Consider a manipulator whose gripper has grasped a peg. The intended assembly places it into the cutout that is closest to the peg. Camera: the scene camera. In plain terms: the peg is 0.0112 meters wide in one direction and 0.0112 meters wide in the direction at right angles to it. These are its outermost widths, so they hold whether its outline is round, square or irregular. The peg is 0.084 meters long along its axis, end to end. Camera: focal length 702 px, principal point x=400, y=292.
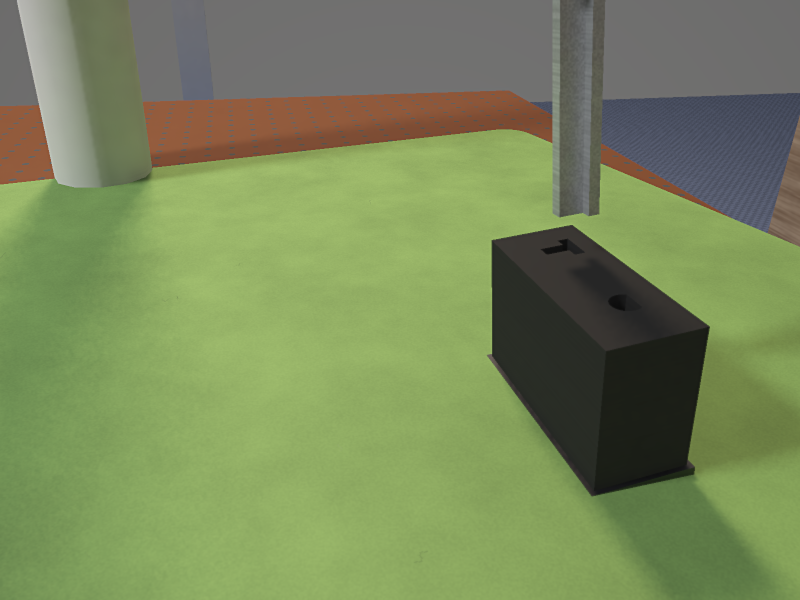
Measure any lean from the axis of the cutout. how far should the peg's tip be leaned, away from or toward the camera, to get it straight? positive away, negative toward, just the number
+4°
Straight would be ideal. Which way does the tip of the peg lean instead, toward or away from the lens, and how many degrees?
Toward the lens, 4°
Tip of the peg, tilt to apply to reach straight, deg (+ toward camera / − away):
-4°
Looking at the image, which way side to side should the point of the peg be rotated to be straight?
Left
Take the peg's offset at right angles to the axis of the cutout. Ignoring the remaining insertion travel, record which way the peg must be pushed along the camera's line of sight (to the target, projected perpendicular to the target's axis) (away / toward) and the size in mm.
Away, 3.2 mm
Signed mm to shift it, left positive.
3.3 mm
